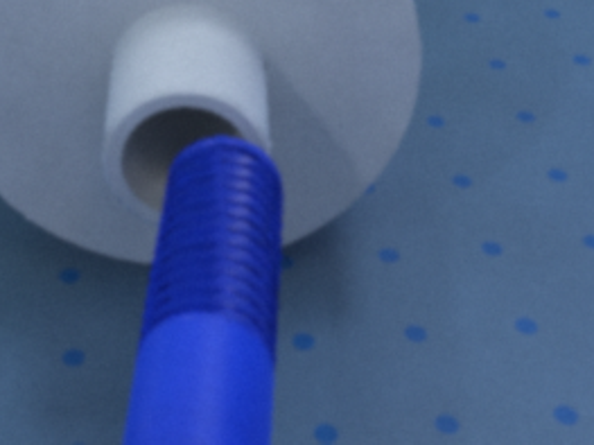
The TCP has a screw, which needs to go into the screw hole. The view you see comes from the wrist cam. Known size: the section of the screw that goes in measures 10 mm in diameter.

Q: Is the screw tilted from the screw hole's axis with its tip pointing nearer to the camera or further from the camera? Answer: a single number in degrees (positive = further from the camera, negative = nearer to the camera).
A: 1
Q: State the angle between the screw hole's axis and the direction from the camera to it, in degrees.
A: 37
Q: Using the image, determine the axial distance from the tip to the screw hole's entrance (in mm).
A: 2.6
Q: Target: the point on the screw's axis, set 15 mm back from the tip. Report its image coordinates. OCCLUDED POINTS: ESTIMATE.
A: [211, 314]
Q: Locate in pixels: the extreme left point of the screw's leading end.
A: [168, 181]
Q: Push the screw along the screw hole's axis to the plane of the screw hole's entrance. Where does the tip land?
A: [225, 164]
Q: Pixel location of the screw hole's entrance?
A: [186, 162]
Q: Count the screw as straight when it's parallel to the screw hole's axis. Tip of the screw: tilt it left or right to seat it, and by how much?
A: Left by 5°
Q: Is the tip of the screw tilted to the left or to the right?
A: The tip is tilted to the right.
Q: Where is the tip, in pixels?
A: [225, 184]
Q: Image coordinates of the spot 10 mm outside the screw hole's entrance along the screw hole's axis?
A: [184, 242]
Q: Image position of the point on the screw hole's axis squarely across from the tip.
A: [185, 182]
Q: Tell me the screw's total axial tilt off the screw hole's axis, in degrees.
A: 5
